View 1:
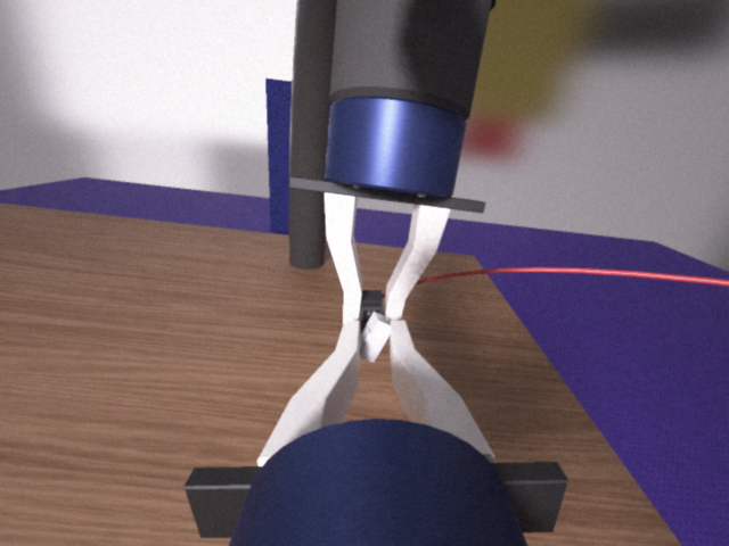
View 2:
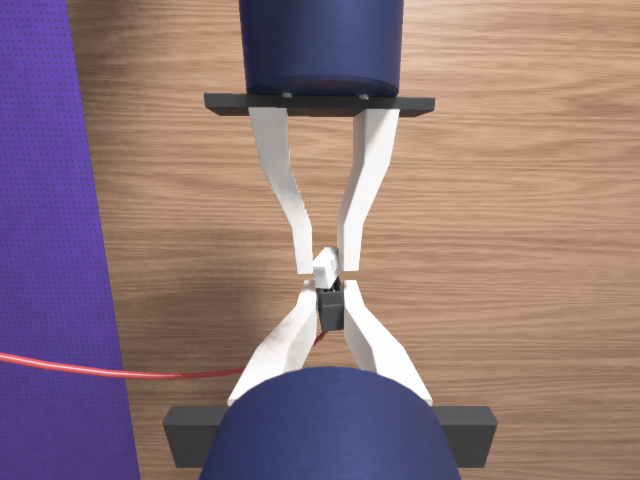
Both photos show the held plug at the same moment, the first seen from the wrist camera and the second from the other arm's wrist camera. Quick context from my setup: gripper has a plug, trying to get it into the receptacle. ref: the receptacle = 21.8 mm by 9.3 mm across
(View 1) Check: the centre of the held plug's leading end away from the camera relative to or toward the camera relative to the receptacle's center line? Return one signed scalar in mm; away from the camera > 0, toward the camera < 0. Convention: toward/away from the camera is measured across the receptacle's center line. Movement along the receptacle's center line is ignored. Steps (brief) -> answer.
View 1: leading end at [371, 329], receptacle at [371, 326]
View 2: leading end at [329, 278], receptacle at [329, 282]
Let g be the gap along the axis, d the offset away from view 1's camera, and s the offset to the right in view 1
s ≈ 0.0 mm
In view 1 it looks 1.5 mm out along the axis: 0.52 g + 0.85 d = 1.5
In view 2 it looks 2.4 mm out along the axis: 0.9 g + 0.44 d - 0.05 s = 2.4
Solving: g = 2.6 mm, d = 0.2 mm
Answer: 0.2

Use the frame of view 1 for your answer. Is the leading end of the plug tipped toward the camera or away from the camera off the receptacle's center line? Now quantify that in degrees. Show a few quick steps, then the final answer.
Leading end at [371, 329]
10 mm back along its center line: [374, 338]
If it were straight, that would be at [371, 339]
The difference has a component of 1.2 px toward the camera
At about 1.59 px/mm, that's 1.2 / 1.59 = 0.8 mm
Its rear end leans asin(0.8 / 10) = 5° that way, so its leading end points away from the camera
Answer: 5° away

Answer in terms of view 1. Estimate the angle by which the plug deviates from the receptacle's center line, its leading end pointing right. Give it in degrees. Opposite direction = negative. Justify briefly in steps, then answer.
Leading end at [371, 329]
10 mm back along its center line: [374, 338]
If it were straight, that would be at [371, 339]
The difference has a component of 3.2 px right
At about 1.85 px/mm, that's 3.2 / 1.85 = 1.7 mm
Its rear end leans asin(1.7 / 10) = 10° that way, so its leading end points left
Answer: -10

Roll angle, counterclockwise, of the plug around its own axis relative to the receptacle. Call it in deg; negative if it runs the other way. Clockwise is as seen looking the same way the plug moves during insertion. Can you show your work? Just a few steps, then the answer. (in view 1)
Across its leading end, its midline runs from [363, 344] to [380, 314]
Matched to the receptacle, that would run from [371, 345] to [371, 312]
So it's rolled about 29° clockwise
Answer: -29

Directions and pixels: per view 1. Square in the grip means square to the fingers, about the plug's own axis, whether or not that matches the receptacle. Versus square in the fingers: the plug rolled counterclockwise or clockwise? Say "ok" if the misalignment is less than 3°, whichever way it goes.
clockwise
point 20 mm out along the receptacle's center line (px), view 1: [371, 347]
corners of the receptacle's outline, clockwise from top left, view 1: [363, 310], [379, 310], [379, 342], [363, 342]
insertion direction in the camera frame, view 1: [-0.01, -0.34, 0.94]
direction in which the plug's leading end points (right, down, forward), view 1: [-0.18, -0.26, 0.95]
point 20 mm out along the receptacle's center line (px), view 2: [329, 249]
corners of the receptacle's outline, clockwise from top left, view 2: [319, 275], [334, 274], [340, 290], [323, 292]
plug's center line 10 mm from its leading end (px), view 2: [326, 263]
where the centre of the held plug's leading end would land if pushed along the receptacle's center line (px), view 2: [329, 282]
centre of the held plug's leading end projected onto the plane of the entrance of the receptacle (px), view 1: [371, 327]
